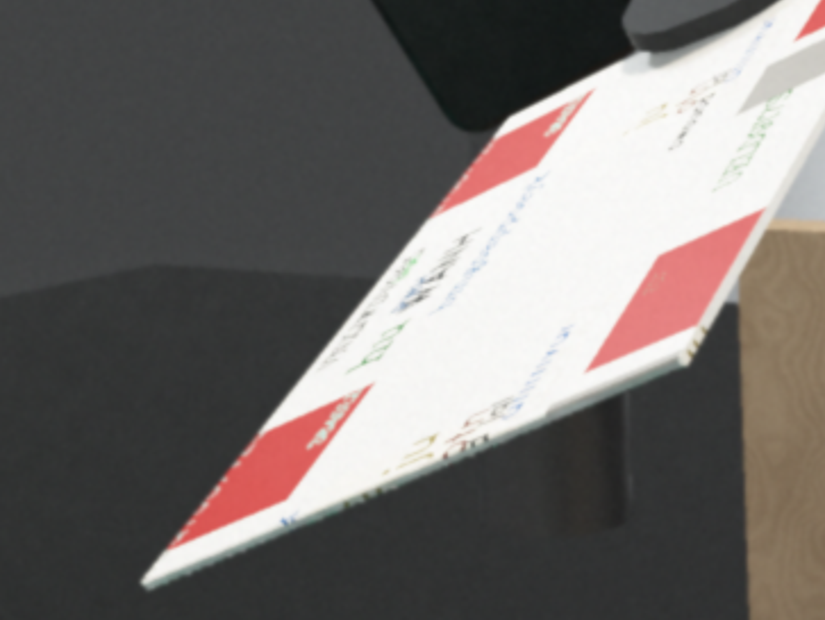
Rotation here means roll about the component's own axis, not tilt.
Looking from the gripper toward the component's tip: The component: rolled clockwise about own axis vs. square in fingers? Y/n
Yes

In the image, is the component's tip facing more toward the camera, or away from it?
Toward
